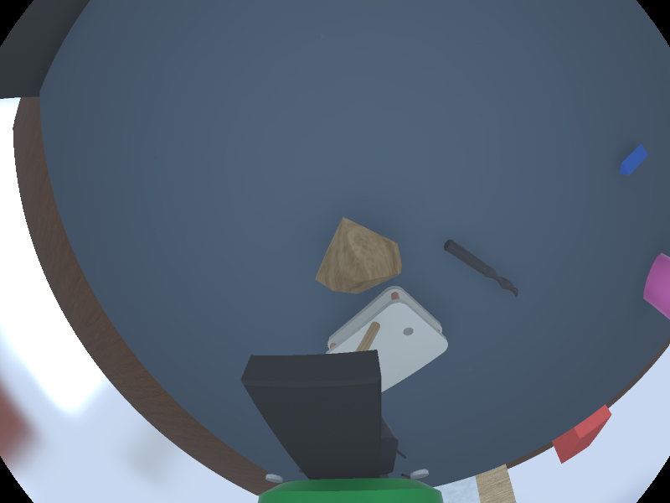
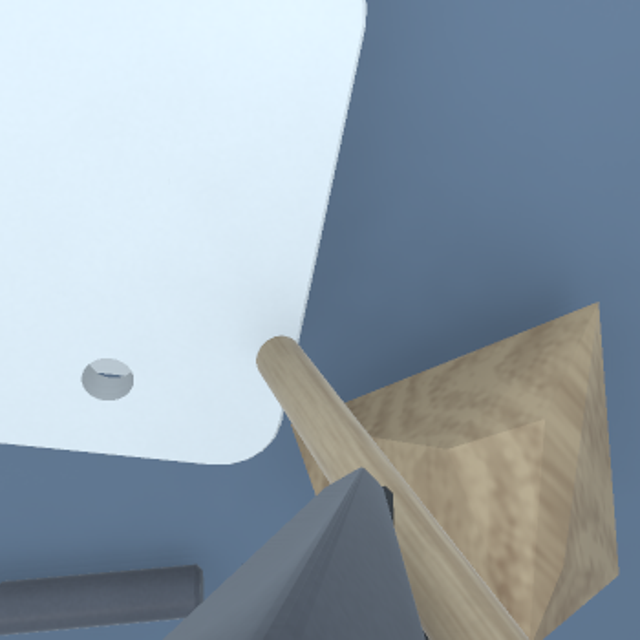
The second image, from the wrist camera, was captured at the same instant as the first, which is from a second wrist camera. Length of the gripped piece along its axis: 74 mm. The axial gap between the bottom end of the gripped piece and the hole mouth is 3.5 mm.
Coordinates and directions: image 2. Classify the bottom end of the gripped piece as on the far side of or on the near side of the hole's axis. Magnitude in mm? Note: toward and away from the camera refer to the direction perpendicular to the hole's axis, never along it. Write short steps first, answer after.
Image 2: leading end at (279, 358), hole at (107, 379)
Image 1: leading end at (375, 325), hole at (408, 331)
Let g be the gap along the axis, d the offset away from image 2's camera, and s the offset to the right in image 2
s ≈ 20.5 mm
In image 2 it looks -6.0 mm out along the axis: 0.61 g + 0.78 d - 0.1 s = -6.0
In image 1 it looks -7.8 mm out along the axis: 0.64 g - 0.41 d - 0.65 s = -7.8
Solving: g = 3.6 mm, d = -7.9 mm
Answer: 7.9 mm to the near side
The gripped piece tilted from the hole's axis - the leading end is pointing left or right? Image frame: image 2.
left
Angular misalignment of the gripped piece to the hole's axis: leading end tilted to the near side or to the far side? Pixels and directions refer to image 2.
far side
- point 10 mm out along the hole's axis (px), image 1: (410, 342)
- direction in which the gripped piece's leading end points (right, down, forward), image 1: [0.45, -0.37, 0.82]
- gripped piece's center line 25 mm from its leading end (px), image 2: (344, 451)
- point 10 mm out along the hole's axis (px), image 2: (94, 433)
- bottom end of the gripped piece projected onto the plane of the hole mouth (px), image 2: (278, 341)
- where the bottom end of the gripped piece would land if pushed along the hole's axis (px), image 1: (375, 322)
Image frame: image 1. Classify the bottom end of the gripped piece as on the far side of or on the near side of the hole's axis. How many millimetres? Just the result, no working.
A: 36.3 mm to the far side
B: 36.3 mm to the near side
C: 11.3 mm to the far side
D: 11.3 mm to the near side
D
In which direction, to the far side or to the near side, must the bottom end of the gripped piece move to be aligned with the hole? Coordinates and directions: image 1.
far side
